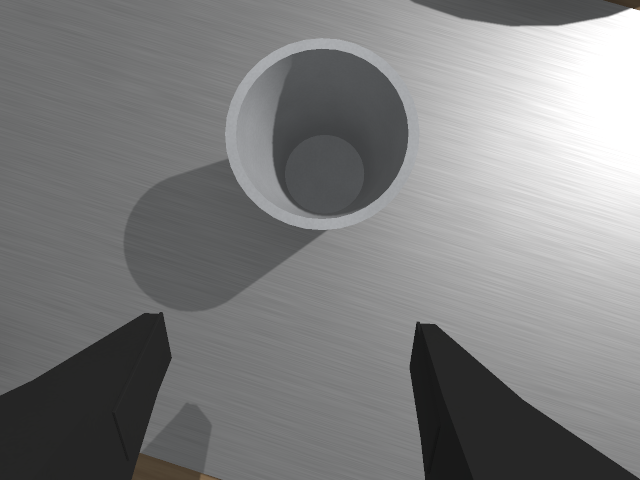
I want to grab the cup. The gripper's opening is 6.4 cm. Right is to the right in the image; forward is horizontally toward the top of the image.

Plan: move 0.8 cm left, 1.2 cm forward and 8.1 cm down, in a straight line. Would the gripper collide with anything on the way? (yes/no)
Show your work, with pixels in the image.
Path of the gripper's tip: (289, 340) to (286, 284)
Height above the table: 9.9 cm to 1.8 cm
Nothing is in the way.
Answer: no

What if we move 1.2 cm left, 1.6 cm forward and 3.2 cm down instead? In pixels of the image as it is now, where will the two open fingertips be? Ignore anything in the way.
(163, 273) and (357, 280)

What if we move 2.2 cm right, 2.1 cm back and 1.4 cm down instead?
(257, 402) and (481, 412)

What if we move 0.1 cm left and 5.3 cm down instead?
(211, 315) and (385, 322)

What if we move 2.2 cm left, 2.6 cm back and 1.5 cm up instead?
(48, 457) and (326, 469)
